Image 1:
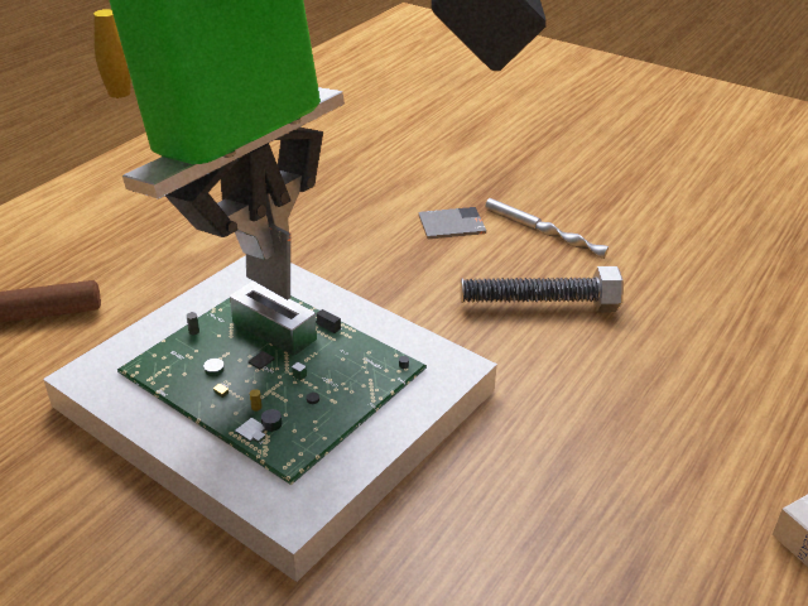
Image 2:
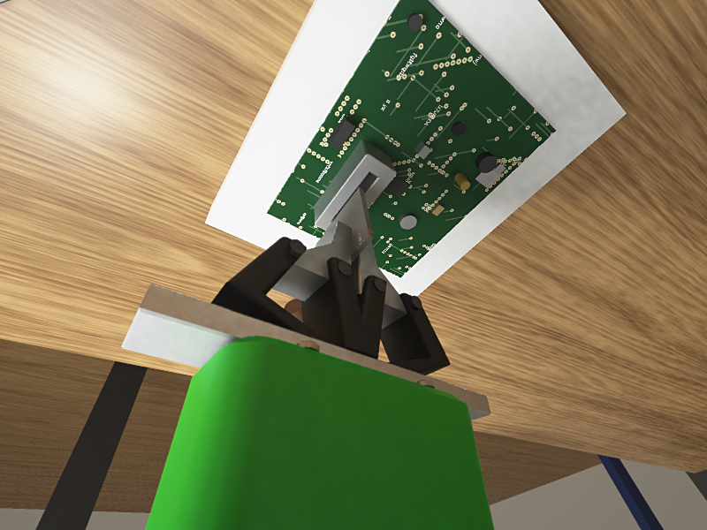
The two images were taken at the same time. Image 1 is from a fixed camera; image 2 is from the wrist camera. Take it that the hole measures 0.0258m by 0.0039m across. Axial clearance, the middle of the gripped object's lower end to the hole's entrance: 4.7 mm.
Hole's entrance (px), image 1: (271, 304)
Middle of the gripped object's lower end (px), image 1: (268, 288)
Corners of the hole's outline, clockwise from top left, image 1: (246, 294), (253, 290), (297, 313), (291, 318)
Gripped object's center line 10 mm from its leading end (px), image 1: (267, 268)
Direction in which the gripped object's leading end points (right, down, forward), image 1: [-0.07, 0.80, 0.59]
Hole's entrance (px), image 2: (353, 200)
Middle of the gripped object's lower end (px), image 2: (342, 212)
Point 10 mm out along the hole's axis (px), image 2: (356, 214)
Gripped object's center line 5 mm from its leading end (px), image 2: (343, 218)
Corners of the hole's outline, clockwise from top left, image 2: (369, 172), (377, 177), (339, 225), (331, 221)
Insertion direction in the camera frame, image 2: [-0.09, -0.67, 0.73]
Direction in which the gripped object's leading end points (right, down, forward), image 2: [-0.07, -0.63, 0.77]
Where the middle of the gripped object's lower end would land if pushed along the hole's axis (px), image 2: (341, 205)
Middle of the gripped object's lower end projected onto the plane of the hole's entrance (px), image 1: (269, 297)
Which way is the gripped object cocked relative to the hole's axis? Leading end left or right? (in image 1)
Left
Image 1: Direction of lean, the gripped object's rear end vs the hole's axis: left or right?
Right
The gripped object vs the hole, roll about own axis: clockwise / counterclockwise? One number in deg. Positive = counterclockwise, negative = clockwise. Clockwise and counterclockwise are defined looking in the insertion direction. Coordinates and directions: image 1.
0
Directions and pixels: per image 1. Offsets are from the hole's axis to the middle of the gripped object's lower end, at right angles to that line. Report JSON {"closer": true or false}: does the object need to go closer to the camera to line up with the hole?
{"closer": true}
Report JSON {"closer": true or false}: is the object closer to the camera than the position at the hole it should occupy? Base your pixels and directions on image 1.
{"closer": false}
